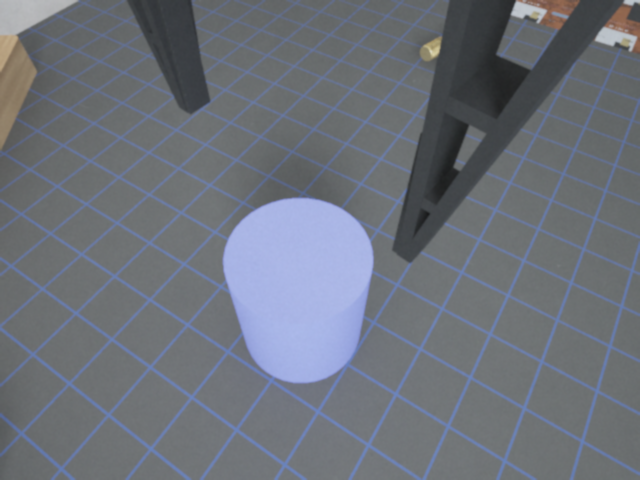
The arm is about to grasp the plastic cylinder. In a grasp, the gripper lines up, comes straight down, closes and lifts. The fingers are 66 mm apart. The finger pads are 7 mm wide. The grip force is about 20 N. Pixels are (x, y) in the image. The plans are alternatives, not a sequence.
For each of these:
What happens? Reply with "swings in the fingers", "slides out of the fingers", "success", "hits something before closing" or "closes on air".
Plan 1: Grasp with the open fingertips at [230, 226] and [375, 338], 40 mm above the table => success
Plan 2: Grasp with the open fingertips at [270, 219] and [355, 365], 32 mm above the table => success
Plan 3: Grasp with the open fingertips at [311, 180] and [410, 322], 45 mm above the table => slides out of the fingers
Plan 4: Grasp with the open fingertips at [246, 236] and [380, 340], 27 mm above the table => success
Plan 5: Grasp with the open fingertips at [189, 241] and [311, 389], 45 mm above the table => slides out of the fingers
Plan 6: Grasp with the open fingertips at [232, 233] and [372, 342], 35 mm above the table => success
